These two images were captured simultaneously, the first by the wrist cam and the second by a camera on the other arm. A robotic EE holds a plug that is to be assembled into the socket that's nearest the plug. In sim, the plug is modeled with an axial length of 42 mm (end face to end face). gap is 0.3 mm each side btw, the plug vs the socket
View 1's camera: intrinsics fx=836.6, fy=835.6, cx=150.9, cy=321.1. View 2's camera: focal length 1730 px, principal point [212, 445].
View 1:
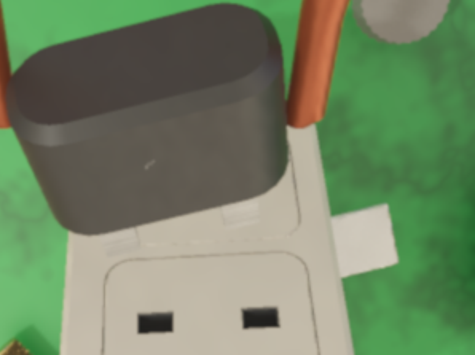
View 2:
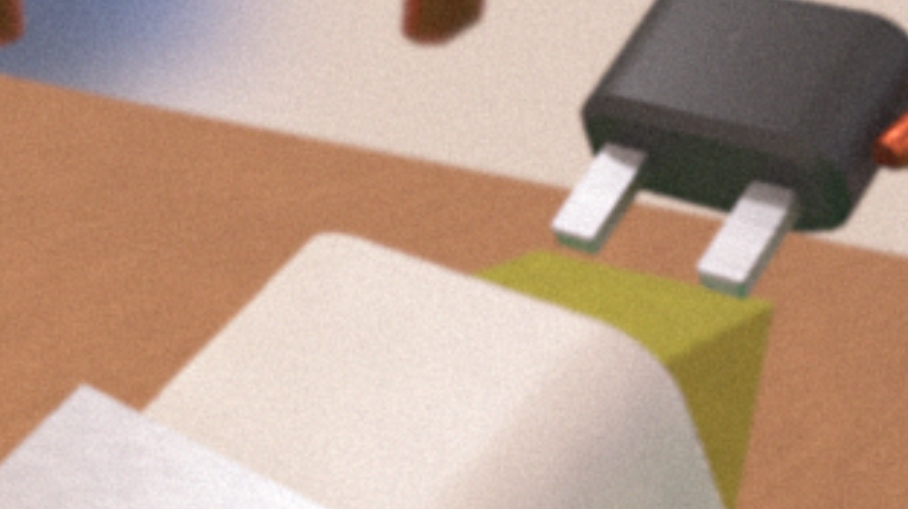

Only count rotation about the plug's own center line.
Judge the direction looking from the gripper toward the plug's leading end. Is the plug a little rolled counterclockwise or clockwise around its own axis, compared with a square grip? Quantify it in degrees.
9° counterclockwise
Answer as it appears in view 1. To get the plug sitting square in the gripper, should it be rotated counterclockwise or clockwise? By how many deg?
9° clockwise
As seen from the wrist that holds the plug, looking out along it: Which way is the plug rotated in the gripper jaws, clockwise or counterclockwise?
counterclockwise
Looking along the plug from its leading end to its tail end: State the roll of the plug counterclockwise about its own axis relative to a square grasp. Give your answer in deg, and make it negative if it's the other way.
-9
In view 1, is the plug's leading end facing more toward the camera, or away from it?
away
